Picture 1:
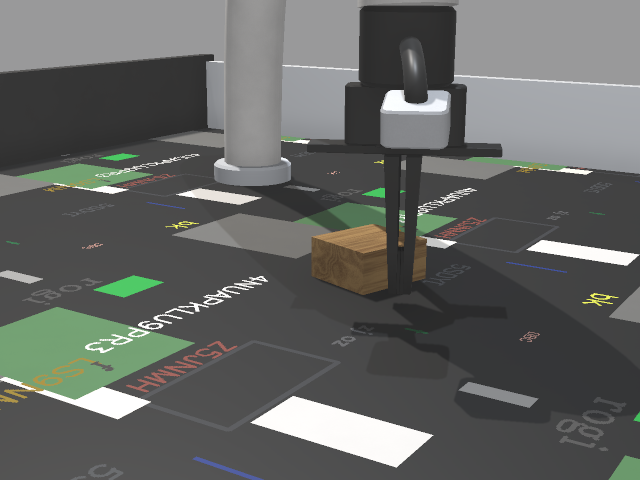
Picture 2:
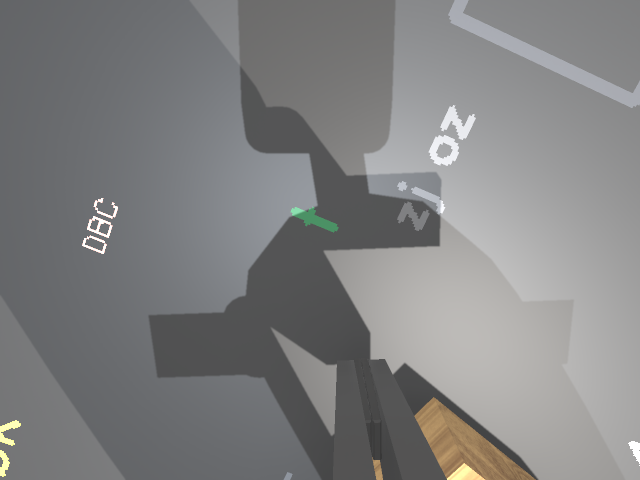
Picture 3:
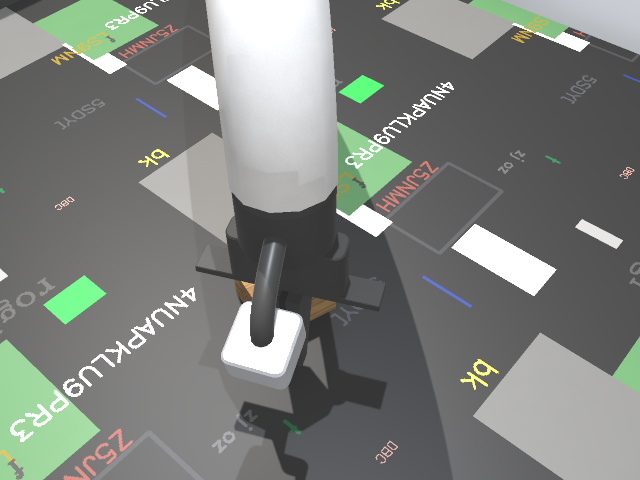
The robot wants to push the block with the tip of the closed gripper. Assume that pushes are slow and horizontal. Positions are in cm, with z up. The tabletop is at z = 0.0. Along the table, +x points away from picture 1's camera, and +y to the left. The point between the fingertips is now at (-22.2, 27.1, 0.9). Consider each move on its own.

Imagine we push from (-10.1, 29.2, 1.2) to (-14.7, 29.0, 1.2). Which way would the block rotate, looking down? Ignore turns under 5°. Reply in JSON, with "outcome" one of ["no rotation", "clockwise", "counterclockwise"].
{"outcome": "clockwise"}

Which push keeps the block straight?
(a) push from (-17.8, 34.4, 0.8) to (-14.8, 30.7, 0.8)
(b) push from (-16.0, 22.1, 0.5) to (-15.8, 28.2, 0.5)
(b)

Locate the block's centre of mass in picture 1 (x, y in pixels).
(368, 257)

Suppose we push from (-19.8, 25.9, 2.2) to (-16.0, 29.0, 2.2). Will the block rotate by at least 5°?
No

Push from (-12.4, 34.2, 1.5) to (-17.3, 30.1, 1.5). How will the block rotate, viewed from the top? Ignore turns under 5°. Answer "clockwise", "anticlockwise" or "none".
anticlockwise

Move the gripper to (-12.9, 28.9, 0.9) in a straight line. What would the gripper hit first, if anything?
The block

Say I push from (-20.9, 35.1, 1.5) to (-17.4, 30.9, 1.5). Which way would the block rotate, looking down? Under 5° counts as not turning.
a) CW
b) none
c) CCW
b

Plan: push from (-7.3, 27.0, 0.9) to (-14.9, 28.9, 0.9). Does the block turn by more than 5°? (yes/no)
yes

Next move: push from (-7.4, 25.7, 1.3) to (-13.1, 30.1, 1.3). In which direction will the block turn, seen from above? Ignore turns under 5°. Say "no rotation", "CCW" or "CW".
CCW

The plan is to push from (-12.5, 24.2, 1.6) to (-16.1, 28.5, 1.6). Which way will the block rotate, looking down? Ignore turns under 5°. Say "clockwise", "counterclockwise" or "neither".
clockwise

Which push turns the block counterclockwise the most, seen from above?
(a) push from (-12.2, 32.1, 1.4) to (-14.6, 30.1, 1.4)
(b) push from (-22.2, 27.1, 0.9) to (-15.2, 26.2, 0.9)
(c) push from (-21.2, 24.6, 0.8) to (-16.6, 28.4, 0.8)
(b)

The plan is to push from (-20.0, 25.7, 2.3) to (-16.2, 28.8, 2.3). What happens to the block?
It slides along with almost no turn.

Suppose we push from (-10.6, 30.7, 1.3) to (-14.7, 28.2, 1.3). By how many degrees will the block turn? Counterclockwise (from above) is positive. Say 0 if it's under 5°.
-30
